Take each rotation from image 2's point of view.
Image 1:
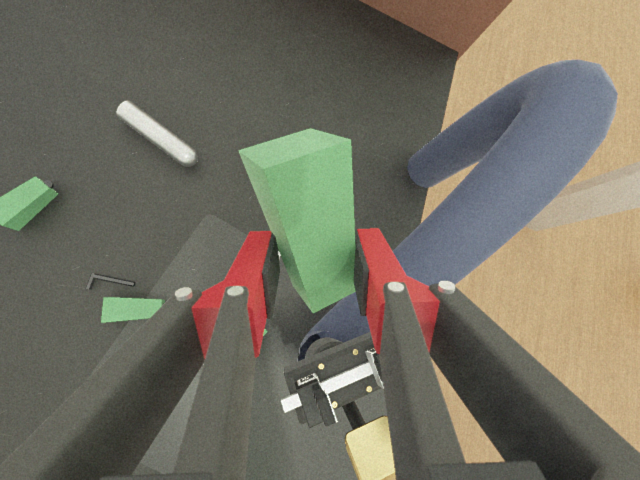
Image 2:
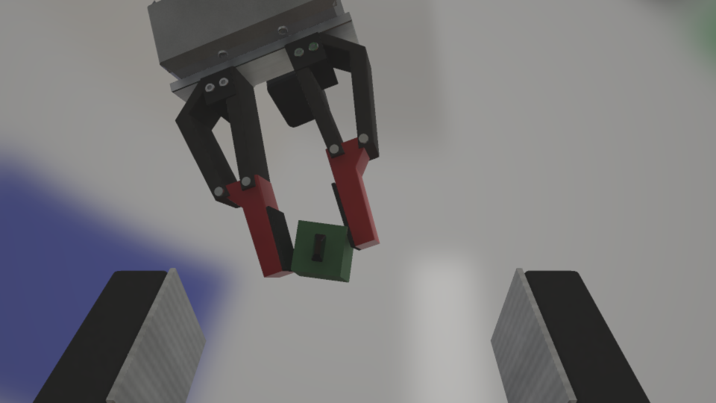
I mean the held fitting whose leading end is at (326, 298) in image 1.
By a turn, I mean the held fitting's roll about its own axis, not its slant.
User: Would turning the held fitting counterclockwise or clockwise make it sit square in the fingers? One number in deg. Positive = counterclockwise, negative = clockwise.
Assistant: 26
